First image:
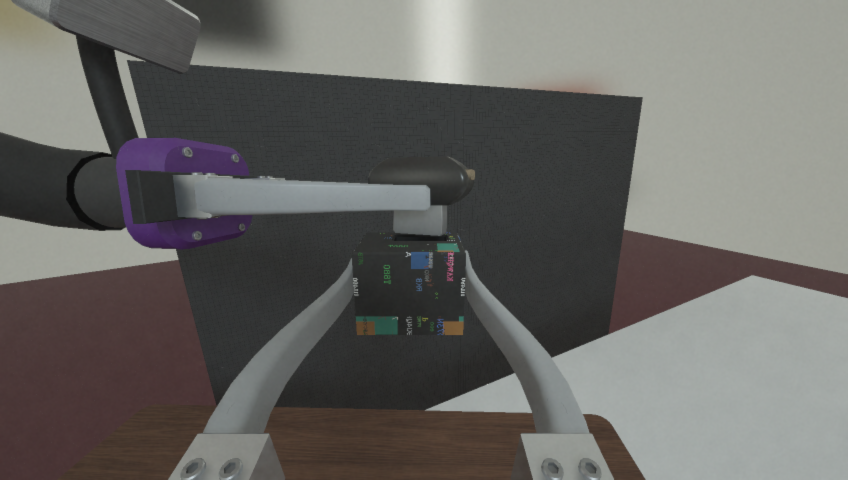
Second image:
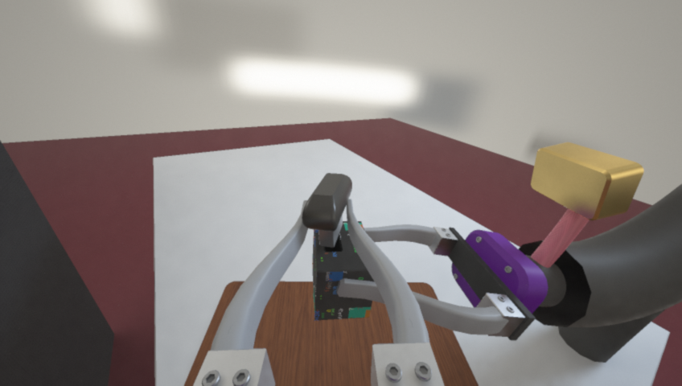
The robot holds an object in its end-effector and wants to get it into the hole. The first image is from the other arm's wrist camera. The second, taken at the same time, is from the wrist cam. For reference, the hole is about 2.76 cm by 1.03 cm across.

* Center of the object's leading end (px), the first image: x=420, y=233
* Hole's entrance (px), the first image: x=420, y=237
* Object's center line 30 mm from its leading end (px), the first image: x=420, y=175
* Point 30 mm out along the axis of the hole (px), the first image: x=420, y=180
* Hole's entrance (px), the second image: x=331, y=237
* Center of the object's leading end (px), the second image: x=331, y=234
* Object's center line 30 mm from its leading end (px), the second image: x=329, y=195
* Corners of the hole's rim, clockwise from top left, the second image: x=322, y=226, x=336, y=225, x=341, y=250, x=325, y=251
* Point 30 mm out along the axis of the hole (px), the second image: x=334, y=199
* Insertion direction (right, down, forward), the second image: [-0.09, 0.89, 0.45]
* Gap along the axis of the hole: 2.5 mm
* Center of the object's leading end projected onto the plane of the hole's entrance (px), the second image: x=331, y=237
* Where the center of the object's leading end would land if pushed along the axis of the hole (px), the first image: x=420, y=237

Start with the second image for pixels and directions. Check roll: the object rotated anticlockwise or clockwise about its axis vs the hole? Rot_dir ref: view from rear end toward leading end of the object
Clockwise

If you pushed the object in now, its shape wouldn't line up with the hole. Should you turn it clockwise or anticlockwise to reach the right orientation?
Turn it anticlockwise.

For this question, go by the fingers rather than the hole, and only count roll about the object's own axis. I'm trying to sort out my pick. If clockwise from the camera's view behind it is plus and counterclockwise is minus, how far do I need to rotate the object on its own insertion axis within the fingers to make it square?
-14.0°

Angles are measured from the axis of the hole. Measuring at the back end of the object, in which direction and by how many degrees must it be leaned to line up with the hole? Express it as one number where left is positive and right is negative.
-6.2°

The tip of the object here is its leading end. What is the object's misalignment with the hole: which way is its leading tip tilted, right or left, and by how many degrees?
Right, 6.2 degrees

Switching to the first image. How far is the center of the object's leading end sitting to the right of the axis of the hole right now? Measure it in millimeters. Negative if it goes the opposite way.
-0.2
